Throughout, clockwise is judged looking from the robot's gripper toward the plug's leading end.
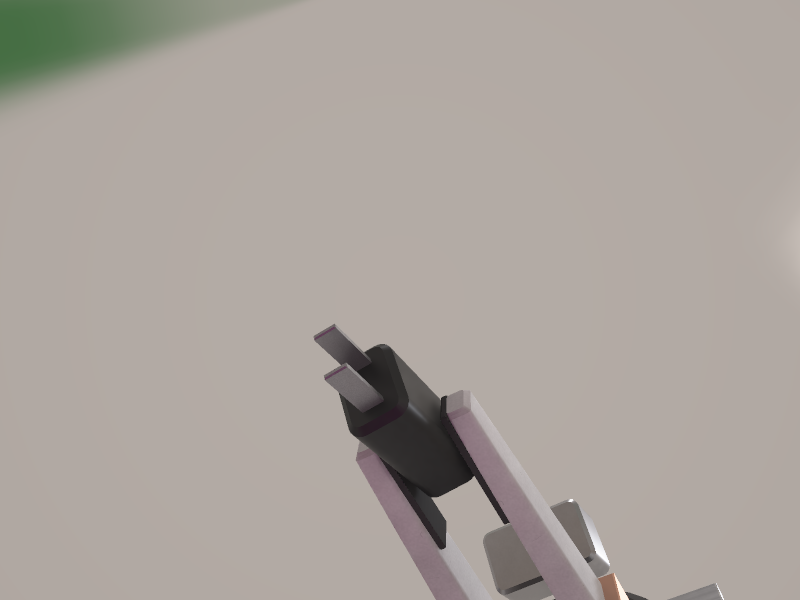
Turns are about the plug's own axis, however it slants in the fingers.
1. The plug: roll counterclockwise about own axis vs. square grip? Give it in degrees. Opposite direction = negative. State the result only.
-5.7
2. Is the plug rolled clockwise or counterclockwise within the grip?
clockwise
